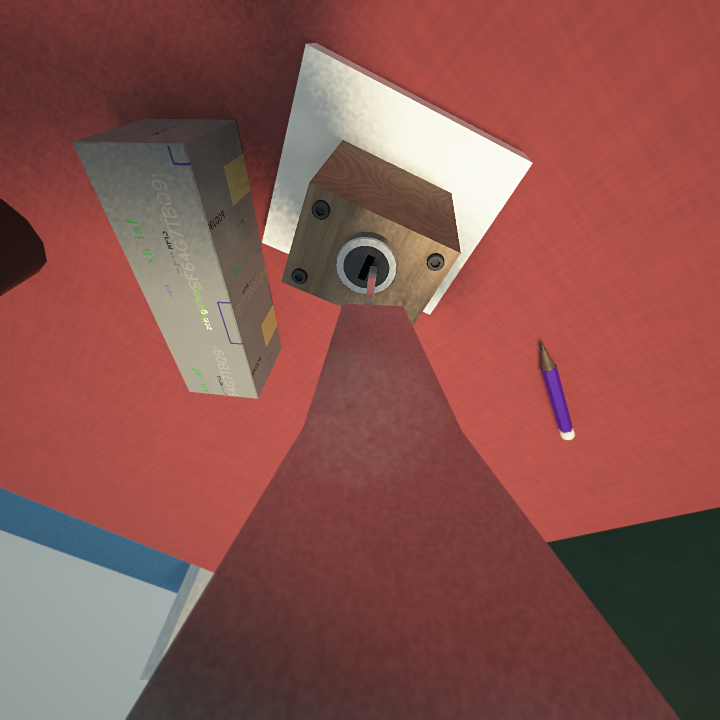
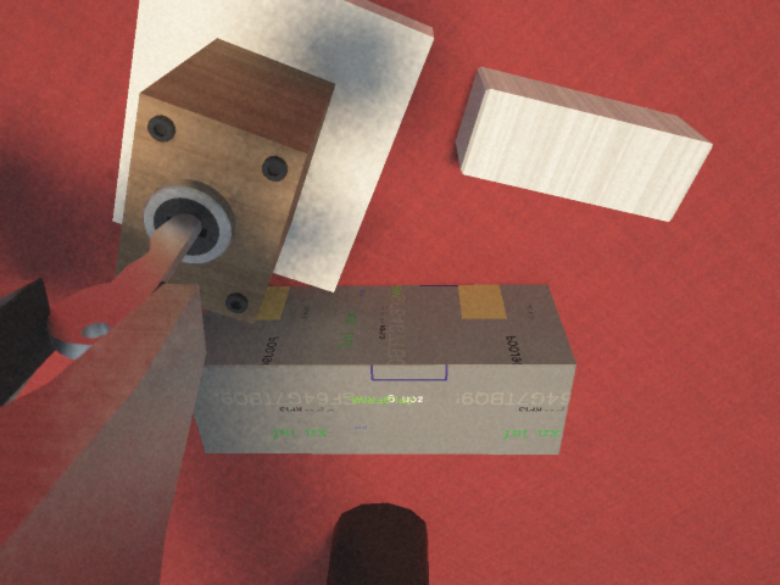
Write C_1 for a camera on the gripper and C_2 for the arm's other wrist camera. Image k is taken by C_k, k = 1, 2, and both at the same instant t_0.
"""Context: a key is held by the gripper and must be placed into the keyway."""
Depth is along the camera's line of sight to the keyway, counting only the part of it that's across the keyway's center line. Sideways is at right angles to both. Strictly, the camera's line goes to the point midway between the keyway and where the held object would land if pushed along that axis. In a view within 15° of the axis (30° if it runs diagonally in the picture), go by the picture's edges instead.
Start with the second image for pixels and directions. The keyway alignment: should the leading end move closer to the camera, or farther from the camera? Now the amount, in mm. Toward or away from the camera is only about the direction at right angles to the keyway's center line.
Farther, 2.0 mm
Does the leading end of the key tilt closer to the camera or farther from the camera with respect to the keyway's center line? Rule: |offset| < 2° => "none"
Farther
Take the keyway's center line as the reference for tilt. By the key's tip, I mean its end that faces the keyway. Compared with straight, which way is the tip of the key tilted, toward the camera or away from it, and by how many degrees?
Away from the camera, 3°
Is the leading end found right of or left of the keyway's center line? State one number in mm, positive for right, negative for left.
-1.2
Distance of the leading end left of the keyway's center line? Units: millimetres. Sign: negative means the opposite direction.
1.2
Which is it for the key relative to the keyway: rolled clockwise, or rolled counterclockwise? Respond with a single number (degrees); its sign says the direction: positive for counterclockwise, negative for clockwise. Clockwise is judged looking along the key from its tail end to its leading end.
18
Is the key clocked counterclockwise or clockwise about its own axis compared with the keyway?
Counterclockwise
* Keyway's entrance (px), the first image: (366, 268)
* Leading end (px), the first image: (373, 269)
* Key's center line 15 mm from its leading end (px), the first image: (369, 296)
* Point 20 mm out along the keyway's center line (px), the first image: (357, 303)
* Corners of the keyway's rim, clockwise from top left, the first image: (367, 254), (375, 257), (364, 281), (357, 277)
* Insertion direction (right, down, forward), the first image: [0.14, -0.67, 0.73]
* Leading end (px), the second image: (185, 218)
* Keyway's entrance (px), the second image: (186, 227)
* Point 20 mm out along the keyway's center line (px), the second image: (152, 276)
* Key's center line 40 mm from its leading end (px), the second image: (108, 324)
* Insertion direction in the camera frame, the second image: [0.03, -0.55, 0.83]
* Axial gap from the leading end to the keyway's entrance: 0.2 mm
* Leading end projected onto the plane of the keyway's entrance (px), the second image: (186, 218)
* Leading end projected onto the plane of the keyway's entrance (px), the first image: (373, 269)
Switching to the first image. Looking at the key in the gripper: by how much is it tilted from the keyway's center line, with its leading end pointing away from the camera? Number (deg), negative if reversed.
-1
